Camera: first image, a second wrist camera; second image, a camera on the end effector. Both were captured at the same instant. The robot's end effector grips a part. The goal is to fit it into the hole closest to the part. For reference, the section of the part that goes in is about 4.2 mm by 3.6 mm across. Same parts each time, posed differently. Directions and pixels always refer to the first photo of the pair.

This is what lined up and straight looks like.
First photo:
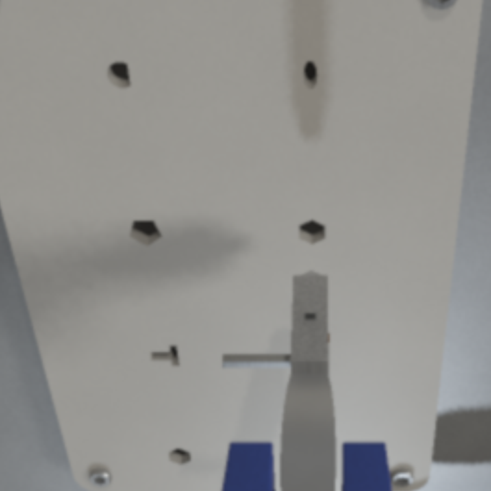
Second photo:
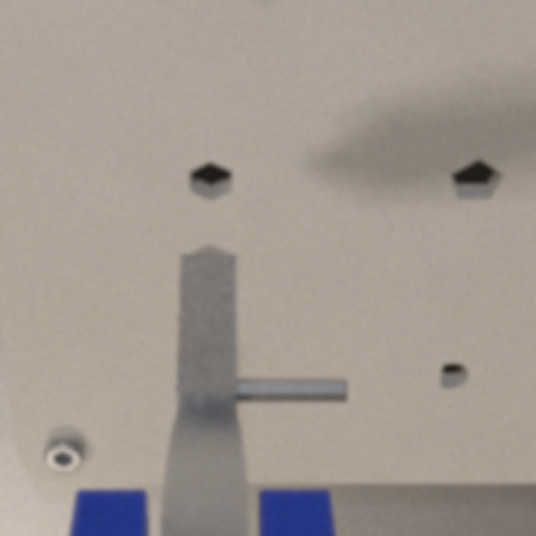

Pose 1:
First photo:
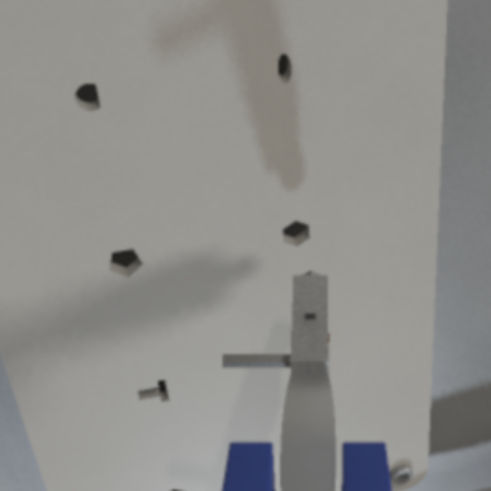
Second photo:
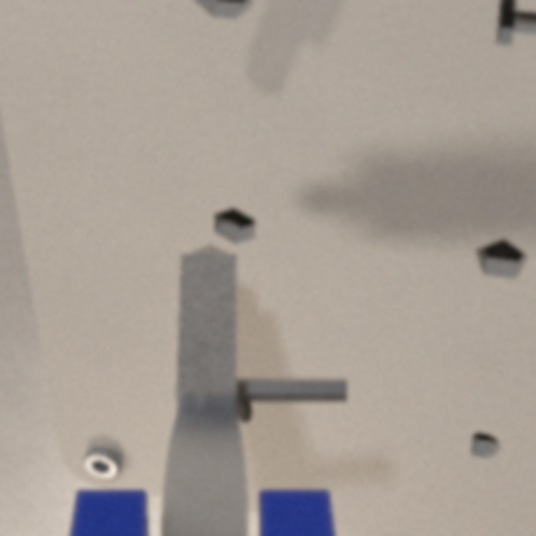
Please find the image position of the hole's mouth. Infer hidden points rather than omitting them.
[296, 233]
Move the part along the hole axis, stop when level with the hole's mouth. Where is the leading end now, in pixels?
[299, 249]
